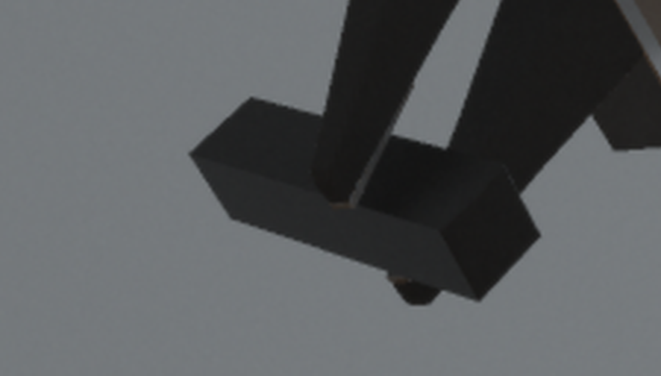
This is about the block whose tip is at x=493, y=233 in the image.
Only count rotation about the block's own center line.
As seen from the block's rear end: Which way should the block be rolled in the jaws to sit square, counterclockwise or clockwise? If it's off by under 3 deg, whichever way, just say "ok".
clockwise
